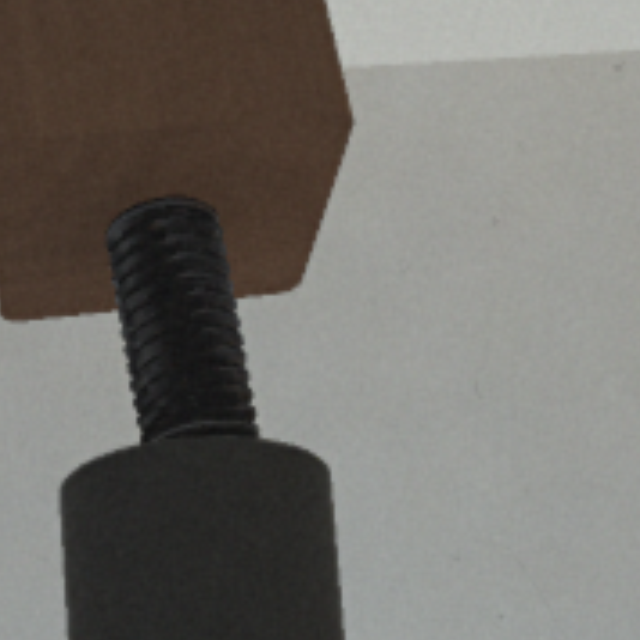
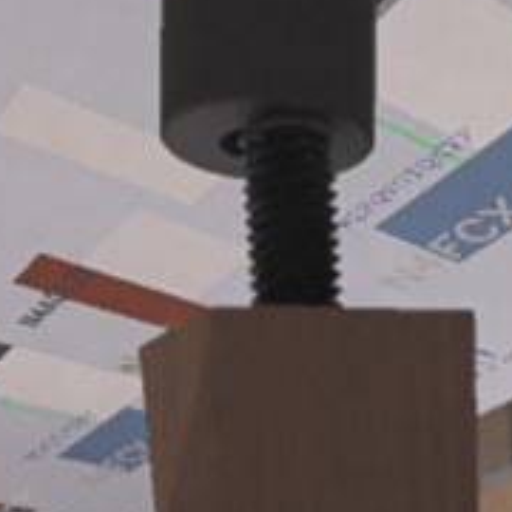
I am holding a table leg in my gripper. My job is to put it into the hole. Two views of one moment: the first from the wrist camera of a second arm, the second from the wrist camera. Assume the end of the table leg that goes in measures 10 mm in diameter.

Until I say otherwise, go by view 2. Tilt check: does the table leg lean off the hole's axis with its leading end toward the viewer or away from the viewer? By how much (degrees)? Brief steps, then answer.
Leading end at (286, 132)
30 mm back along its center line: (304, 427)
If it were straight, that would be at (282, 426)
The difference has a component of 2.8 px away from the viewer
At about 1.34 px/mm, that's 2.8 / 1.34 = 2.1 mm
Its tail end leans asin(2.1 / 30) = 4° that way, so its leading end points toward the viewer
Answer: 4° toward
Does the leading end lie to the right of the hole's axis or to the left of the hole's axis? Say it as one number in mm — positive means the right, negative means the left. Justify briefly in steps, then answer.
Leading end at (286, 132), hole at (267, 145)
Gap along the axis ≈ 0.6 mm
Pushed straight in, it lands at (286, 125)
Its miss has a component of 18.7 px to the right
Scale that way ≈ 9.57 px/mm
Offset = 18.7 / 9.57 = 2.0 mm
Answer: 2.0
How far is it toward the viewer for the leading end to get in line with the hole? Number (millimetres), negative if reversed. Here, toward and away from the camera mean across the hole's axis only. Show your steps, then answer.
View 2: leading end at (286, 132), hole at (267, 145)
View 1: leading end at (202, 451), hole at (194, 482)
Let g be the gap along the axis, d the offset away from view 2's camera, and s the offset to the right in view 2
s ≈ 2.0 mm
In view 2 it looks -1.4 mm out along the axis: 0.94 g + 0.35 d = -1.4
In view 1 it looks 2.5 mm out along the axis: 0.95 g - 0.28 d + 0.14 s = 2.5
Solving: g = 0.6 mm, d = -5.7 mm
Answer: -5.7
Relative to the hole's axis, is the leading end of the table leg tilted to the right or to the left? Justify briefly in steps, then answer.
Leading end at (286, 132)
30 mm back along its center line: (304, 427)
If it were straight, that would be at (282, 426)
The difference has a component of 21.9 px to the right
At about 9.61 px/mm, that's 21.9 / 9.61 = 2.3 mm
Its tail end leans asin(2.3 / 30) = 4° that way, so its leading end points to the left
Answer: Left
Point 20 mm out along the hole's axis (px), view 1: (179, 261)
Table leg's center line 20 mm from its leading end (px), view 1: (162, 226)
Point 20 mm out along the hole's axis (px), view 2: (265, 333)
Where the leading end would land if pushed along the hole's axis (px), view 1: (203, 458)
